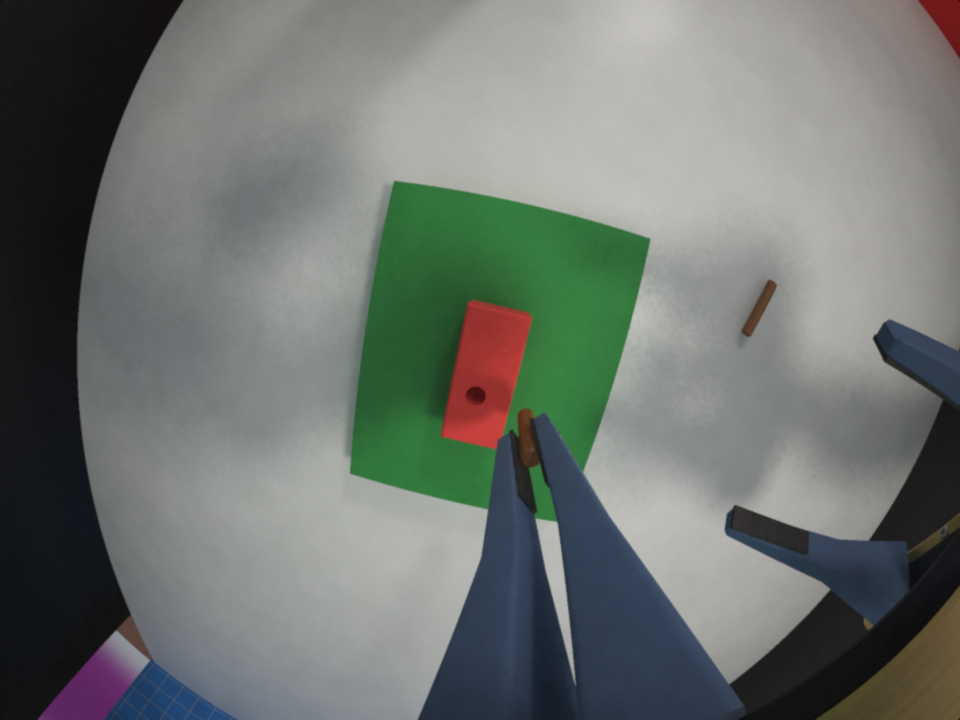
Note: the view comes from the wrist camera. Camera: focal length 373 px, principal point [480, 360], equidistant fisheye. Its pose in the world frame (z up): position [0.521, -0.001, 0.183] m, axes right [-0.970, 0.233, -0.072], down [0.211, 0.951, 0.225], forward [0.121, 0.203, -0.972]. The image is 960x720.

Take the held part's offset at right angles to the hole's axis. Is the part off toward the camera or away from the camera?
away from the camera
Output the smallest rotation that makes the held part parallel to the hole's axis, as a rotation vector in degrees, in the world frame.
[0, 0, 0]
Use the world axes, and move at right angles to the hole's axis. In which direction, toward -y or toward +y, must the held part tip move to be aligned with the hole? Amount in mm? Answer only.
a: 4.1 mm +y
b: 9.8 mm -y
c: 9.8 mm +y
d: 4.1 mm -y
b
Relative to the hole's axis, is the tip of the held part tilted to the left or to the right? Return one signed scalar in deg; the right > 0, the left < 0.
0.0
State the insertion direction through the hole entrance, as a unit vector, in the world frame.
[0.00, 0.00, -1.00]
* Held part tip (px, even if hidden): [525, 415]
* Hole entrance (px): [475, 396]
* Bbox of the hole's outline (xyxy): [465, 386, 485, 405]
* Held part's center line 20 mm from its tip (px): [528, 437]
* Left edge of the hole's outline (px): [465, 395]
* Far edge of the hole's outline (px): [475, 405]
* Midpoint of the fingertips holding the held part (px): [526, 432]
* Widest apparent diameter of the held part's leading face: 14 px
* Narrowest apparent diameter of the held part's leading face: 12 px
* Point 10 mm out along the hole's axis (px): [473, 404]
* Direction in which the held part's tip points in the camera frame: [0.07, -0.23, 0.97]
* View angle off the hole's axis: 19.2°
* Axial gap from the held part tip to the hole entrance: 7.3 mm
